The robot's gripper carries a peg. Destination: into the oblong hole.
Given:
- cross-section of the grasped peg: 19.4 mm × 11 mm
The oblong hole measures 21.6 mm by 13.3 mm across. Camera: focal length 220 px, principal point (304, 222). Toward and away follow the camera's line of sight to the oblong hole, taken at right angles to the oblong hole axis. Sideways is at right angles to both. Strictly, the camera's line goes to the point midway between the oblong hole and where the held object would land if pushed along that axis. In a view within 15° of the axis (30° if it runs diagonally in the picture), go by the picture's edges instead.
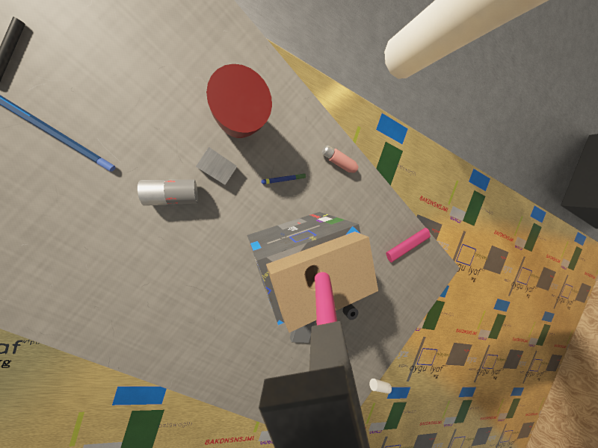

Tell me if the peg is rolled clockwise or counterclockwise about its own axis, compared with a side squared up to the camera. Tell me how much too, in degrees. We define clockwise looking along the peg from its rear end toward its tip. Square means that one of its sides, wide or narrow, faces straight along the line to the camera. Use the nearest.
counterclockwise, 6°
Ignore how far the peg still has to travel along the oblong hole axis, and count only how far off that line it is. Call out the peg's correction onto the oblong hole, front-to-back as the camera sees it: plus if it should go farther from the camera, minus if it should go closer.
+6 mm
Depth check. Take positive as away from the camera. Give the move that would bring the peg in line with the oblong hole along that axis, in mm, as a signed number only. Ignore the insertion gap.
+6
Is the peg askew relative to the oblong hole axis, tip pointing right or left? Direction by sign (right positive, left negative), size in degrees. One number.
+23
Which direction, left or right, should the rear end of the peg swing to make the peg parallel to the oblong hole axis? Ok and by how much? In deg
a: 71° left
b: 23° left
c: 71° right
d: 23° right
d
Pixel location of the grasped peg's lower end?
(323, 283)
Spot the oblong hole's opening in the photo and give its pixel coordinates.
(314, 278)
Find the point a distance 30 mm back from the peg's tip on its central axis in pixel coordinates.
(326, 314)
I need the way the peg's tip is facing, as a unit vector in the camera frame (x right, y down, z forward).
[0.02, -0.37, 0.93]
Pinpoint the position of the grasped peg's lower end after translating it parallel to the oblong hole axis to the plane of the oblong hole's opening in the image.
(312, 271)
